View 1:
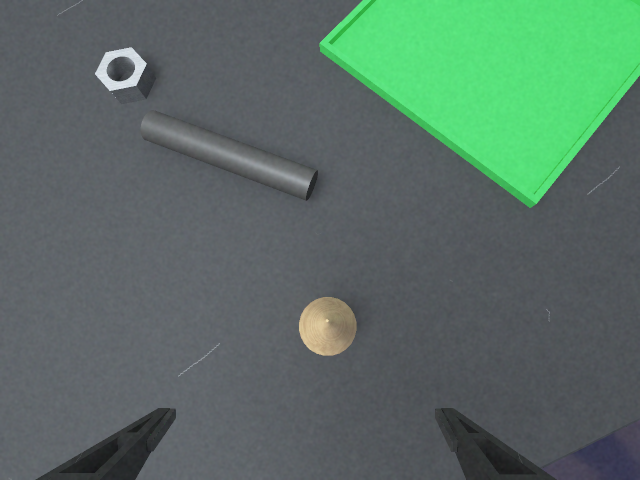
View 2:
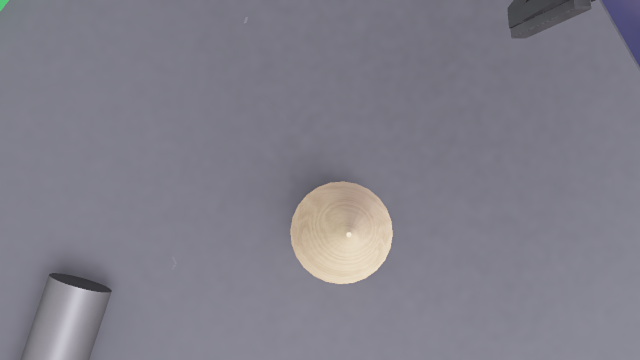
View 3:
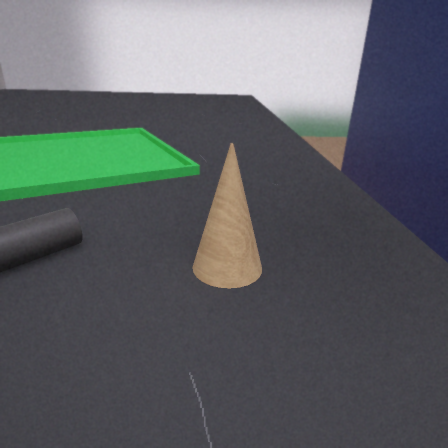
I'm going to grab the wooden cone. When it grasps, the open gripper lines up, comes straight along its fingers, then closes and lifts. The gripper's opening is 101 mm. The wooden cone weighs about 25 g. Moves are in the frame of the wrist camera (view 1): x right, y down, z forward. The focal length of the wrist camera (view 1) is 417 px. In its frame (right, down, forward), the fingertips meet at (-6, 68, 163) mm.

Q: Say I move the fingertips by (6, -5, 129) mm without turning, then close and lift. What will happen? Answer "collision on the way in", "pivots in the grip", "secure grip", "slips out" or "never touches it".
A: secure grip
